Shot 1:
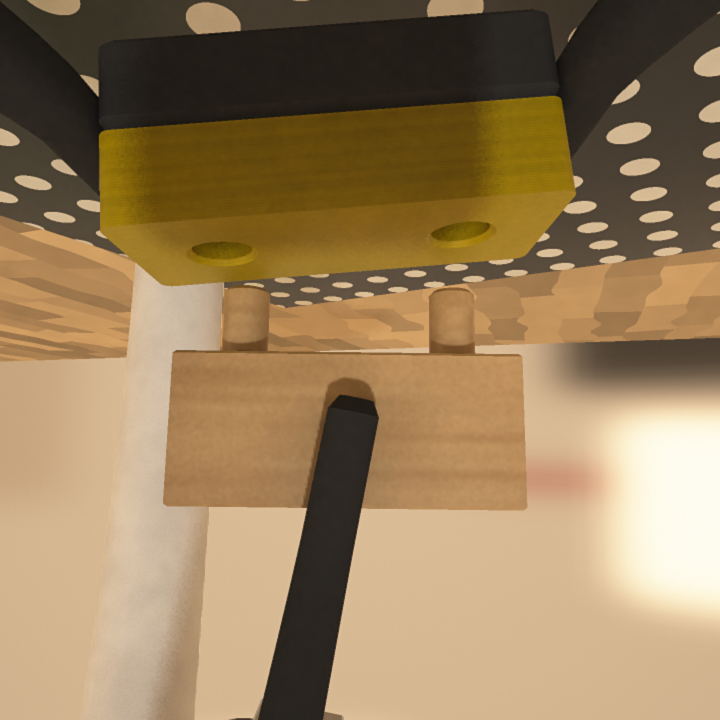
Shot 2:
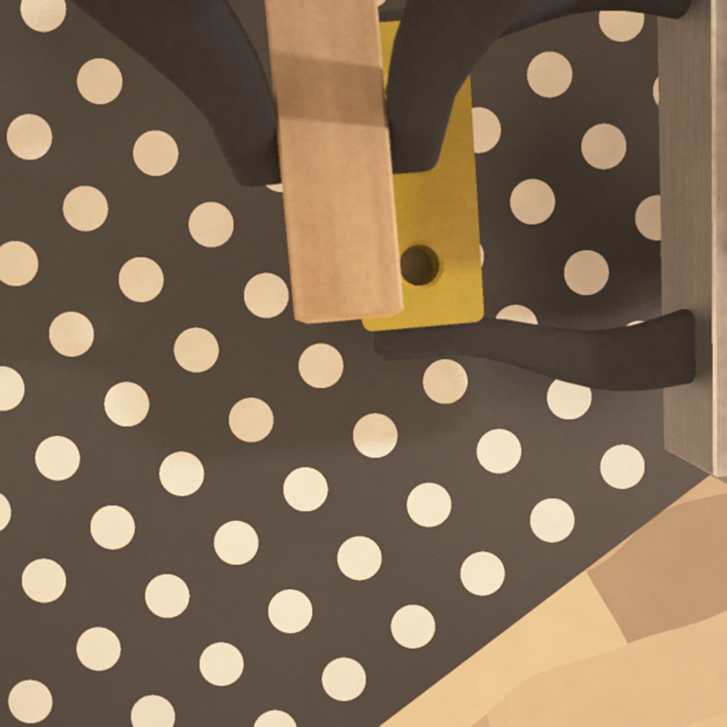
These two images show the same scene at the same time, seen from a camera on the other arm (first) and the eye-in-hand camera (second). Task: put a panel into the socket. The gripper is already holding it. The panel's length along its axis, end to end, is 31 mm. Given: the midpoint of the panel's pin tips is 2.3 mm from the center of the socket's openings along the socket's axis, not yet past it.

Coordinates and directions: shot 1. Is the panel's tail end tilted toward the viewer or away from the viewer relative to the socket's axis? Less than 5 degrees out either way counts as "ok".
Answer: ok
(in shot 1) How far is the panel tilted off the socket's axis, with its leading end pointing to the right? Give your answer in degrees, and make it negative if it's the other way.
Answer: +6
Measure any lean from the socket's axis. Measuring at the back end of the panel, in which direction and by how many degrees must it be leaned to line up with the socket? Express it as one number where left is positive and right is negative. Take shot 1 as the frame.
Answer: -6°
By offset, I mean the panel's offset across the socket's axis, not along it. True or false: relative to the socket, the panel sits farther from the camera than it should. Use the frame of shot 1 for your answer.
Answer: True
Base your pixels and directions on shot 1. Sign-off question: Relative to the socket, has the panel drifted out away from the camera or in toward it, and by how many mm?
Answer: Out away from the camera, 13 mm
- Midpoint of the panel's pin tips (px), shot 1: [349, 291]
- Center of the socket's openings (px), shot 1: [342, 245]
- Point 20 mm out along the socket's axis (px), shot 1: [355, 400]
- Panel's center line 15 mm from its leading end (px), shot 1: [347, 390]
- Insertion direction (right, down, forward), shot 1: [-0.08, -0.98, 0.16]
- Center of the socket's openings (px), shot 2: [413, 178]
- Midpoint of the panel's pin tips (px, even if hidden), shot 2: [338, 186]
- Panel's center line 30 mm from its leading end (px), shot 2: [332, 122]
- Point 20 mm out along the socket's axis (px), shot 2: [428, 154]
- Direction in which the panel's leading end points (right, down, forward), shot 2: [-0.01, -0.04, 1.00]
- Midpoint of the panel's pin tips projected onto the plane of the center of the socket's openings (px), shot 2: [338, 188]
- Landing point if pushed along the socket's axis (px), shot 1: [348, 276]
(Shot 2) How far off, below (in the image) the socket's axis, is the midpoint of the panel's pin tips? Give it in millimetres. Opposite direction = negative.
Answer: +2
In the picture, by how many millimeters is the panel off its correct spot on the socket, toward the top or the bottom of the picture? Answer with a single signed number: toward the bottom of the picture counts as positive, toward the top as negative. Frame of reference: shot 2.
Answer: +2 mm
